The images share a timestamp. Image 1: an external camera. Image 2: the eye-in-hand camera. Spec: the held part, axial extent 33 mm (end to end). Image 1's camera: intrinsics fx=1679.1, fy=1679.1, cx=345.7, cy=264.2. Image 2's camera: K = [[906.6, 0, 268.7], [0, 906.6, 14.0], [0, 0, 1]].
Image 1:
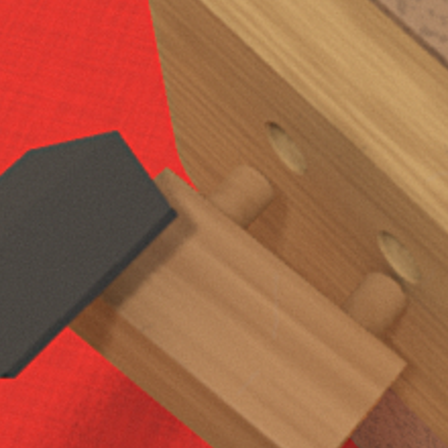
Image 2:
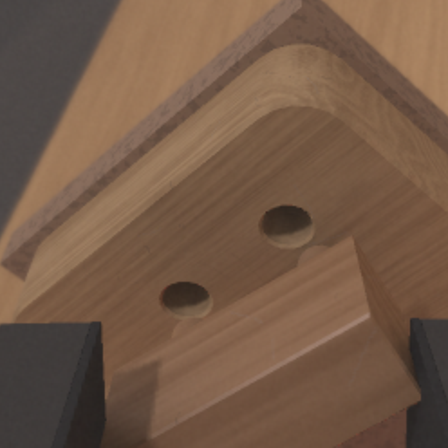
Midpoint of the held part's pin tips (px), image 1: [322, 235]
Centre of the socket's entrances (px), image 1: [341, 201]
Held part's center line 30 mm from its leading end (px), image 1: [193, 373]
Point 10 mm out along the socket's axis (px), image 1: [287, 242]
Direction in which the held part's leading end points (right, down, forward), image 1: [0.57, -0.63, 0.52]
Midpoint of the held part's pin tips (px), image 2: [256, 299]
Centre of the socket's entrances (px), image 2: [235, 265]
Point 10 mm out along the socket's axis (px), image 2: [230, 310]
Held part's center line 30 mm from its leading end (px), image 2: [257, 418]
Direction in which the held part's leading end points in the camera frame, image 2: [-0.02, -0.22, 0.97]
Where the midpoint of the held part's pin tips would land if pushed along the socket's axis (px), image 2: [257, 283]
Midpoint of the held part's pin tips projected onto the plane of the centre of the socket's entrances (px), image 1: [341, 220]

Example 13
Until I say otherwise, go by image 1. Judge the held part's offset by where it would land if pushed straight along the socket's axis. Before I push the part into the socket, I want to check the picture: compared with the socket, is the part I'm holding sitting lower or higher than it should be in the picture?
lower

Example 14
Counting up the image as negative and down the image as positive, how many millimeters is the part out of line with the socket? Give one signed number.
+2.2 mm

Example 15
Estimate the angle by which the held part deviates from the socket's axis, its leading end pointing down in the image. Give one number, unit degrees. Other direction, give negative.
-8

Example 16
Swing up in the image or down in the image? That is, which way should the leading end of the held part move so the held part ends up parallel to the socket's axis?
Down

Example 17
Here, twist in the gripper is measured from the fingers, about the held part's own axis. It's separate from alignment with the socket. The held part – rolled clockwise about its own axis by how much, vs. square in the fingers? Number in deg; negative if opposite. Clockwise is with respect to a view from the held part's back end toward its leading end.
-32

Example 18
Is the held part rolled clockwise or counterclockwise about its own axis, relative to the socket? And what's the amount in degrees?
Clockwise, 13°

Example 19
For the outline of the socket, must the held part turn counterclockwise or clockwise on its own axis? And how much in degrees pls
Counterclockwise, 13°

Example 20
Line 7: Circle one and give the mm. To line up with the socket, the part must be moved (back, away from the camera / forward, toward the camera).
Forward, toward the camera, 5.0 mm

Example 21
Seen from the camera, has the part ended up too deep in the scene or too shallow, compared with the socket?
Too deep

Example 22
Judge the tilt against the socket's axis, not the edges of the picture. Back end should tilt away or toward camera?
away

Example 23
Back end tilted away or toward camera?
toward
